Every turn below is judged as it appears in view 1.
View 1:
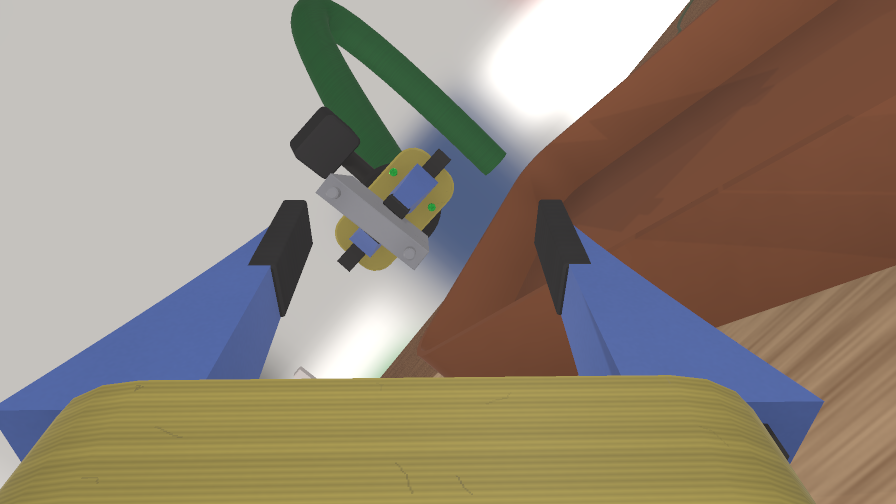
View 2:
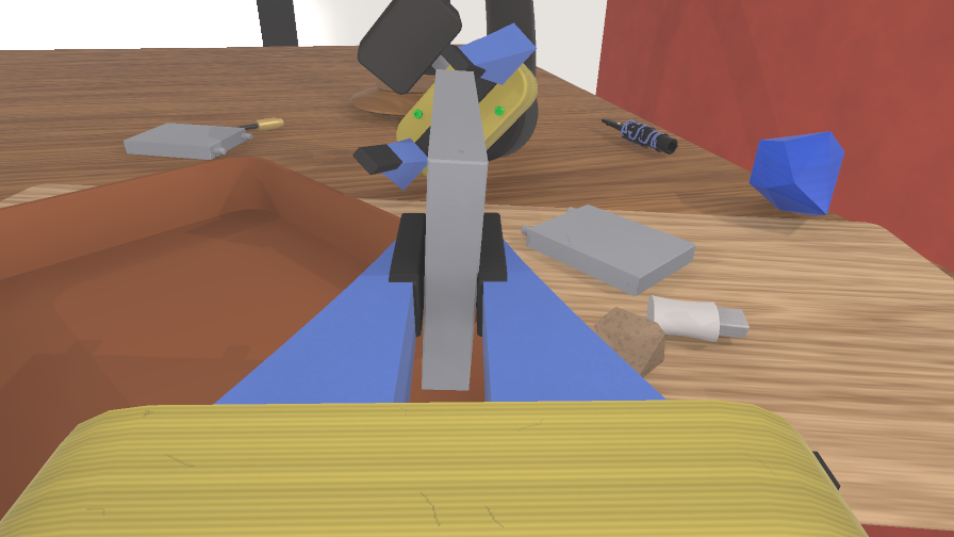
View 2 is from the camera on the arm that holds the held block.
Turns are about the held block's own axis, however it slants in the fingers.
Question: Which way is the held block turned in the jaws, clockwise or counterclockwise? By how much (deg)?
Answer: counterclockwise, 4°
